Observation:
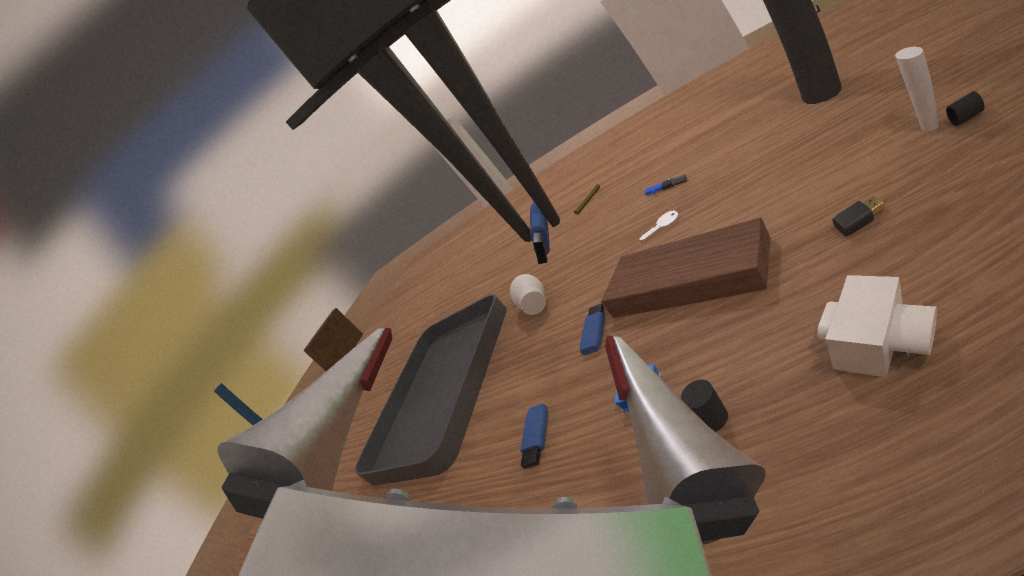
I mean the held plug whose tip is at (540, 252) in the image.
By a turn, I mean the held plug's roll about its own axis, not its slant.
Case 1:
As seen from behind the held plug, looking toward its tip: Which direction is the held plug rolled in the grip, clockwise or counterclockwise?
Counterclockwise
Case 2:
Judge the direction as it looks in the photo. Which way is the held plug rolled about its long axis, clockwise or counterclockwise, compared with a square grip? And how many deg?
Clockwise, 21°
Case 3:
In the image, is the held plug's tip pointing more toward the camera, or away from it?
Toward
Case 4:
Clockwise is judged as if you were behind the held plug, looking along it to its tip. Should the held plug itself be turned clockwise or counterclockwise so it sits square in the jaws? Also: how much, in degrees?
Clockwise, 21°
